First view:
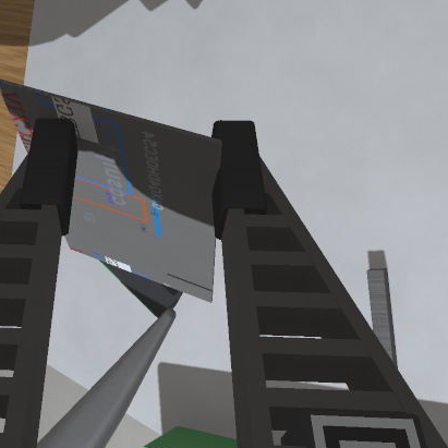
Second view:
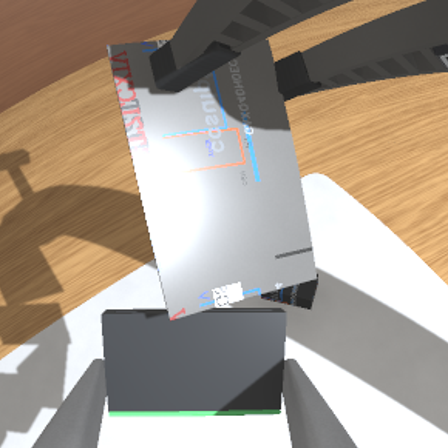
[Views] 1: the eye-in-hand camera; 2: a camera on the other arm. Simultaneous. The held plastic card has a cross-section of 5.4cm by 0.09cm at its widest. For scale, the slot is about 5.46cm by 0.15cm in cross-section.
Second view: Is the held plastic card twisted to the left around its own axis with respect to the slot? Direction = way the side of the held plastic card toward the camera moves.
No

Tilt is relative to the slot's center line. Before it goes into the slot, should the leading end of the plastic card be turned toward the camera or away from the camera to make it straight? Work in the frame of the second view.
toward

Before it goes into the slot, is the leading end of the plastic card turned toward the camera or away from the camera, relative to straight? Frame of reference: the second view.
away

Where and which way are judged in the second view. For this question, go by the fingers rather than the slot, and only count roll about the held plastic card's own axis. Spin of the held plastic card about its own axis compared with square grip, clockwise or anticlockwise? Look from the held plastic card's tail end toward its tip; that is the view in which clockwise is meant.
Clockwise

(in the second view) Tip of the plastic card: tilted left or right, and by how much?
Right by 11°

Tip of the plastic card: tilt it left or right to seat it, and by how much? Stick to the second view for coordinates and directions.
Left by 11°

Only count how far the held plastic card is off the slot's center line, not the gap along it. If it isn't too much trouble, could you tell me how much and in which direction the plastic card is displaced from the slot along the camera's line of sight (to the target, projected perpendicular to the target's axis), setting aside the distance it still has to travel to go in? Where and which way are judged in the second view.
8.0 mm toward the camera

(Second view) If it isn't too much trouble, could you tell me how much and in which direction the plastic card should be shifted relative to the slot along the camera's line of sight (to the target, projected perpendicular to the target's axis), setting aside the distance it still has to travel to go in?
8.0 mm away from the camera
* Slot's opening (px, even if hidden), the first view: (120, 229)
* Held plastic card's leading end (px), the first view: (138, 273)
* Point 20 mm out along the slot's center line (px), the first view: (124, 206)
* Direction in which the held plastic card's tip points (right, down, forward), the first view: [0.14, 0.51, 0.85]
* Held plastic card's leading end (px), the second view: (249, 297)
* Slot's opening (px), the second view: (193, 310)
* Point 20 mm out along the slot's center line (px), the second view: (193, 251)
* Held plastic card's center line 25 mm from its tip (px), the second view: (234, 220)
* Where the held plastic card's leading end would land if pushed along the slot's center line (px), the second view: (248, 315)
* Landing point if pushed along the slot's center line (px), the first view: (136, 278)

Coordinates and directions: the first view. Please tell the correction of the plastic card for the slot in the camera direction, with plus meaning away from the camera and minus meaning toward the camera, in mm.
+17.4 mm

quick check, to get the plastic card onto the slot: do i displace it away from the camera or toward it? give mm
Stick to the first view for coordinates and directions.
away from the camera, 17.4 mm

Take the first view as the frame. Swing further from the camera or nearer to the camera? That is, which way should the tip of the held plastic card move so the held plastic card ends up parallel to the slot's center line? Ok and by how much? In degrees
Further, 4°
